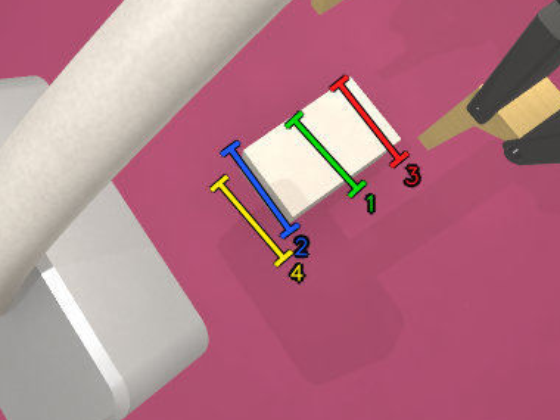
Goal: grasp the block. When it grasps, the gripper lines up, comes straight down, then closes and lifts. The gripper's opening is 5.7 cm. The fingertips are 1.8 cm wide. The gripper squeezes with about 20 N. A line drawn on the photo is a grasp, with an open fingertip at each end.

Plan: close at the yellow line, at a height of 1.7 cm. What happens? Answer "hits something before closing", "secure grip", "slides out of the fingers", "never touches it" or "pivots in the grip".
never touches it
